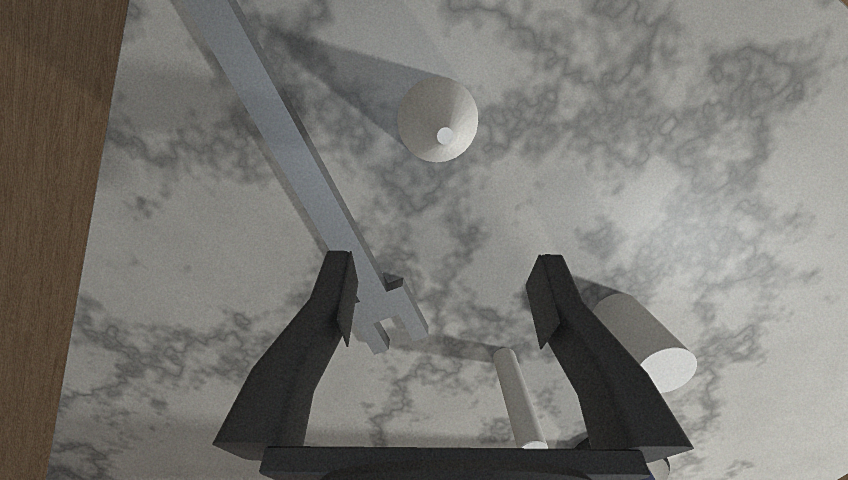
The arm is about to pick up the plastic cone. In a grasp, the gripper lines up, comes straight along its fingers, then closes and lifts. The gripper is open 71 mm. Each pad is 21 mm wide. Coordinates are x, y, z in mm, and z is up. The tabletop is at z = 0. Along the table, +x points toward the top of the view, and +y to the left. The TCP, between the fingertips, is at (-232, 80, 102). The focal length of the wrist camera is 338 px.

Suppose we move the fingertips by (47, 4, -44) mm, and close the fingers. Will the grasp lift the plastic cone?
Yes.

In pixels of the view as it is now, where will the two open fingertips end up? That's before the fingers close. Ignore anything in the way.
(355, 133) and (508, 136)

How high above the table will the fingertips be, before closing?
58 mm
